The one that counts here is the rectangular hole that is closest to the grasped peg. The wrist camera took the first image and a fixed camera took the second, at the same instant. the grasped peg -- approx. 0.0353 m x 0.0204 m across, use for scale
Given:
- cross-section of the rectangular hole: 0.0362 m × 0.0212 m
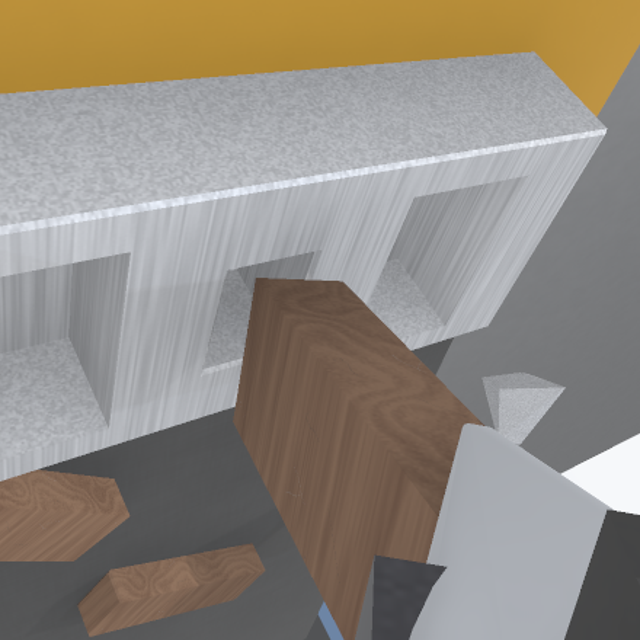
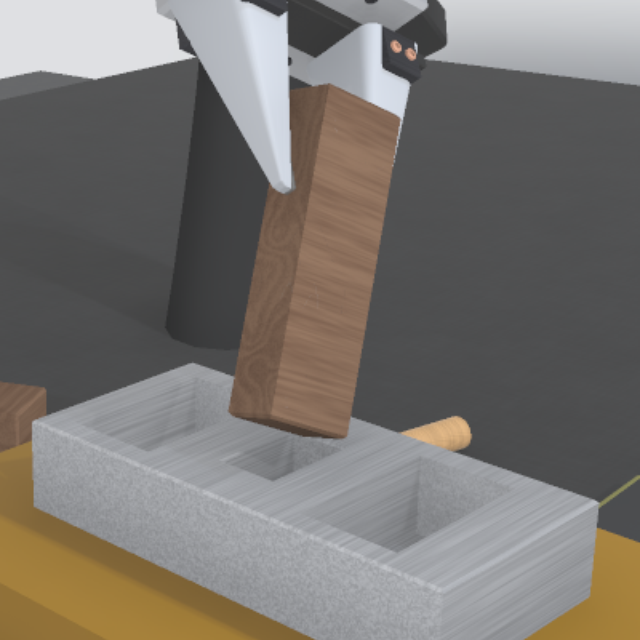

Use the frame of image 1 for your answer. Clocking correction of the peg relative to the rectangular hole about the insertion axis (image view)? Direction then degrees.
CCW 8.0 deg
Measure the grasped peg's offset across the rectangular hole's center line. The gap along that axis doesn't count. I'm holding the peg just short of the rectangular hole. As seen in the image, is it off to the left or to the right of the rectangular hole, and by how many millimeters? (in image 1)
To the right, 1 mm
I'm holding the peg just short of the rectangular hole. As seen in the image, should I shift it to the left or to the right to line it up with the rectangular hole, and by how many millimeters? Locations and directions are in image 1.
To the left, 1 mm
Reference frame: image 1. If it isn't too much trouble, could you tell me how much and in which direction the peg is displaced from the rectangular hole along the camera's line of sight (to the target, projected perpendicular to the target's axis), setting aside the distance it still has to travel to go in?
2 mm away from the camera
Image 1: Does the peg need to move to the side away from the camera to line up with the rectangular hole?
No
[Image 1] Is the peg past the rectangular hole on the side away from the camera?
Yes
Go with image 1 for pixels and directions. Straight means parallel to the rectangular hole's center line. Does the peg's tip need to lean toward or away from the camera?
It needs to lean toward the camera.
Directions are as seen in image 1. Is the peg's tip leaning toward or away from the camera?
It's leaning away from the camera.
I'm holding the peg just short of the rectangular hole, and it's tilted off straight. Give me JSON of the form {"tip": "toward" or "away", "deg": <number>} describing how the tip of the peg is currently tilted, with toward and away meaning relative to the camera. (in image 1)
{"tip": "away", "deg": 30.1}
